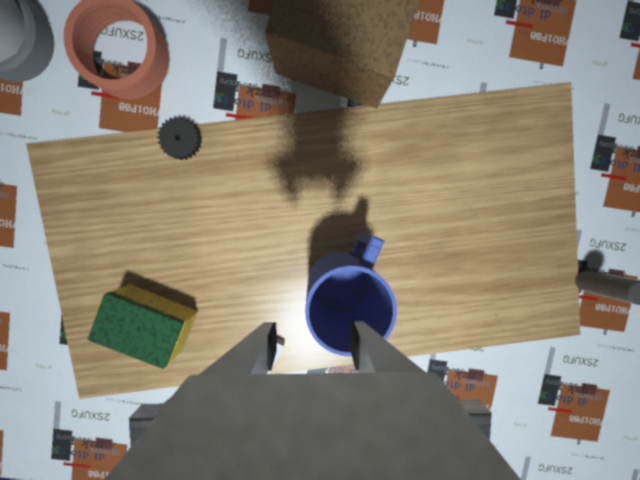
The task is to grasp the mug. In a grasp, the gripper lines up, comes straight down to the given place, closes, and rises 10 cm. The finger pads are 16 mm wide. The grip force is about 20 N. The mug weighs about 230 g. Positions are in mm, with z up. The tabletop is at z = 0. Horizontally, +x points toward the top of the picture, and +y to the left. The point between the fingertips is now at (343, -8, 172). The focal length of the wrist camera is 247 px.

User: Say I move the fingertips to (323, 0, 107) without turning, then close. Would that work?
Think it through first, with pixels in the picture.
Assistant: Open fingertips: (279, 323) and (328, 322)
Their height above the table: 107 mm
Way in: clear.
Between the pads: nothing. They close 10 mm short of it.
Answer: No.

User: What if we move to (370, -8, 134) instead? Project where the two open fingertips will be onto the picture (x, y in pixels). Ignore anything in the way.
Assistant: (284, 271) and (342, 271)

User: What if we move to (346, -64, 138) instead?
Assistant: (367, 308) and (425, 308)
